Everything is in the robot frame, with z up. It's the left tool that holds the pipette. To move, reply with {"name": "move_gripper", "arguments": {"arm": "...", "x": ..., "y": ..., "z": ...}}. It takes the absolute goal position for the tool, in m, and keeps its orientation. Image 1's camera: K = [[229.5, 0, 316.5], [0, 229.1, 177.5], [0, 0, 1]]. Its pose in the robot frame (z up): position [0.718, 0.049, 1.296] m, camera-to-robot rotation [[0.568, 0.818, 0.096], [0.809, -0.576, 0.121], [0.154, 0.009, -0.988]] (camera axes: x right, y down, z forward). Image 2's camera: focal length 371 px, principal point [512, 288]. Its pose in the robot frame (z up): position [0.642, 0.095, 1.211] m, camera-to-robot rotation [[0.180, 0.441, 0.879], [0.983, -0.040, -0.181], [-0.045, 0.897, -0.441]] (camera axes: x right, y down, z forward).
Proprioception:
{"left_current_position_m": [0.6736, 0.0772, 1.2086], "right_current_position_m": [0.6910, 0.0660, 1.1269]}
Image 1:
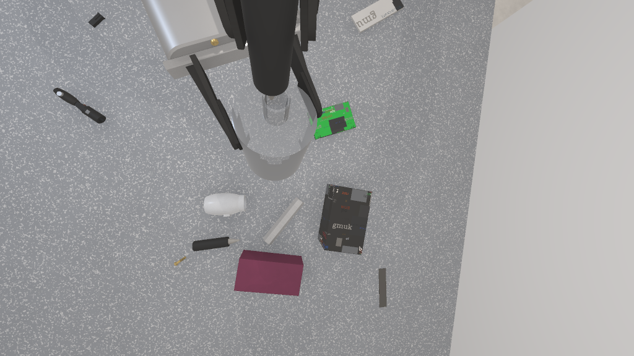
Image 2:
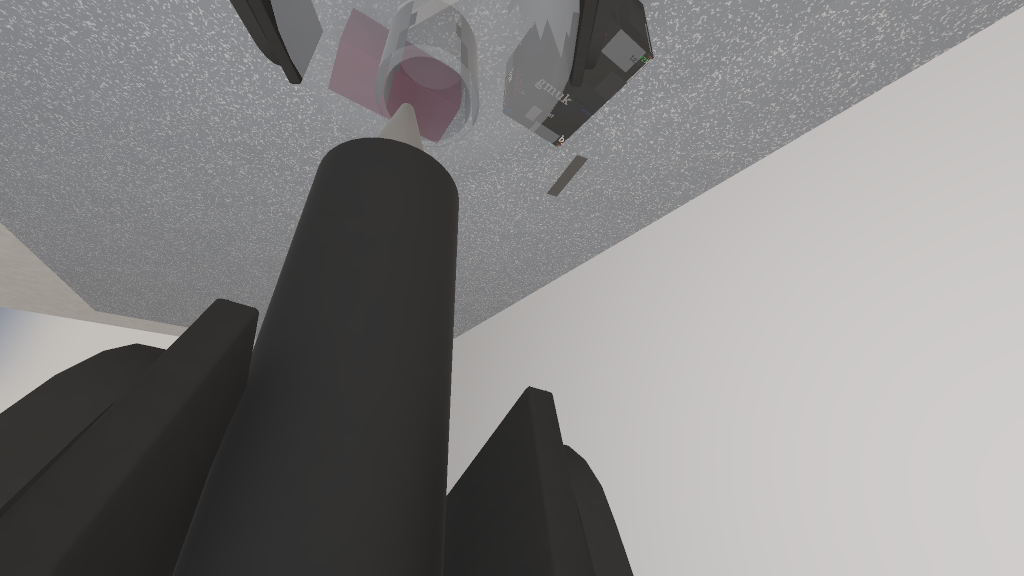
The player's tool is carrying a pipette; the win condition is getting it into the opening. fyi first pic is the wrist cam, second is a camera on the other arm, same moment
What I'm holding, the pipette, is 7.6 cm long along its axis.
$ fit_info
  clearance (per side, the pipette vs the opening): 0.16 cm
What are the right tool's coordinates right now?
[0.6910, 0.0660, 1.1269]
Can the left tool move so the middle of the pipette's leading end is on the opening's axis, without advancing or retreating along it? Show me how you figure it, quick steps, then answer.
Now at [0.6736, 0.0772, 1.2086]
Move by [0.0008, 0.0030, -0.0003]
x: 0.6736 + 0.0008 = 0.6744
y: 0.0772 + 0.0030 = 0.0802
z: 1.2086 - 0.0003 = 1.2083
Answer: {"name": "move_gripper", "arguments": {"arm": "left", "x": 0.6744, "y": 0.0802, "z": 1.2083}}
